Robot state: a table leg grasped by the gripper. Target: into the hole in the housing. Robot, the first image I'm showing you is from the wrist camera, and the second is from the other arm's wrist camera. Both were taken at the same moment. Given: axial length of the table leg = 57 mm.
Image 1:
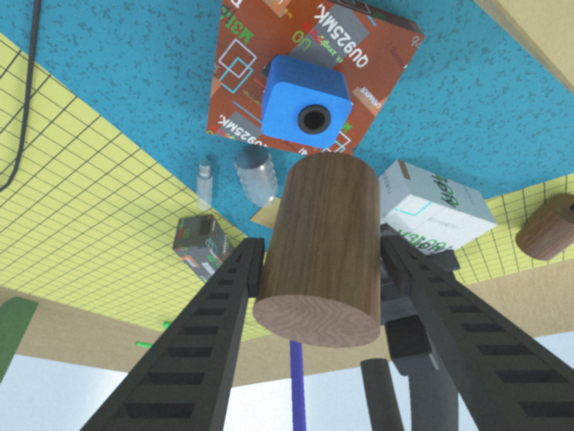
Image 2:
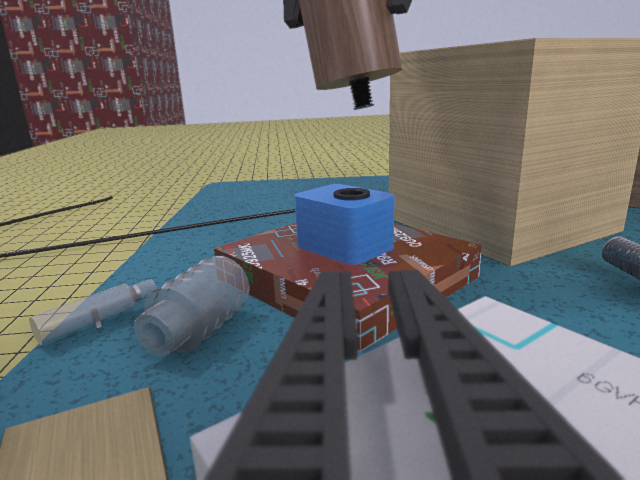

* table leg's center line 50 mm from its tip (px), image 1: (317, 297)
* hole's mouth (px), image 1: (314, 121)
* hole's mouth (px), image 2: (351, 192)
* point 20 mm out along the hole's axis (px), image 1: (318, 152)
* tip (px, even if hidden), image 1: (334, 169)
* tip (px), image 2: (363, 107)
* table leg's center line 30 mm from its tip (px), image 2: (348, 21)
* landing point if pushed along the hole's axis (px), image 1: (325, 116)
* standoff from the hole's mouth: 31.6 mm
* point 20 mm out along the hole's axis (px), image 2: (350, 140)
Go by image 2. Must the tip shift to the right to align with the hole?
no
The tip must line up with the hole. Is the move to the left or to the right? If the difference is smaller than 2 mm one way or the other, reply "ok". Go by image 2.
left
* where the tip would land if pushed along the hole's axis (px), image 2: (364, 191)
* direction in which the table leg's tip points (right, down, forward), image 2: [0.20, 0.96, 0.20]
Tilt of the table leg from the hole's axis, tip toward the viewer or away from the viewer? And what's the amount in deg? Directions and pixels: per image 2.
toward, 7 degrees
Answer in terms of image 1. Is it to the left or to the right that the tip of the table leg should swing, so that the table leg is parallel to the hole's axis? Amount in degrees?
left, 11 degrees
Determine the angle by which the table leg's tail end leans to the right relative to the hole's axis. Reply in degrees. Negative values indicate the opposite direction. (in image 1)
-11
